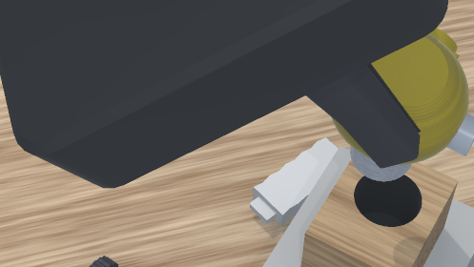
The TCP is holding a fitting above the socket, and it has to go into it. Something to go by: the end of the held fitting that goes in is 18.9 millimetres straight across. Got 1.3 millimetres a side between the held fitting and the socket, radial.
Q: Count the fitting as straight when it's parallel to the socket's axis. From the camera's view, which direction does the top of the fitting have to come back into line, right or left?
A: Left

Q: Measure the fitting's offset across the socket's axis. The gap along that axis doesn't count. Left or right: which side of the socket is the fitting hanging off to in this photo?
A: left

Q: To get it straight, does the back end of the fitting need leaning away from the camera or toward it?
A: Away from the camera

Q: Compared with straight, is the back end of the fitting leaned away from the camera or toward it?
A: Toward the camera

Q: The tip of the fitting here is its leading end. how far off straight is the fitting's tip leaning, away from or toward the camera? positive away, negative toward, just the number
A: +9°
